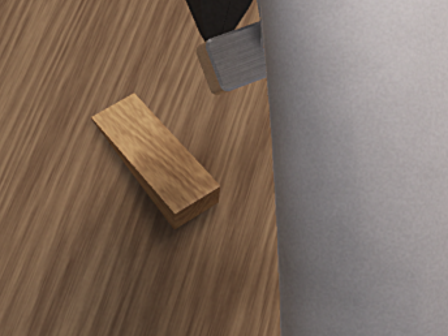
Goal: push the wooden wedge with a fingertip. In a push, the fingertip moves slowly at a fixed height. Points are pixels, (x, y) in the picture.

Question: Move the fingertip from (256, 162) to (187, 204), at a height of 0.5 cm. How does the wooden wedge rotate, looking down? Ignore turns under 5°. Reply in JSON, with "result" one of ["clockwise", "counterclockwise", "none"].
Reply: {"result": "clockwise"}

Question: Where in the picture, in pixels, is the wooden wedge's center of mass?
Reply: (164, 168)
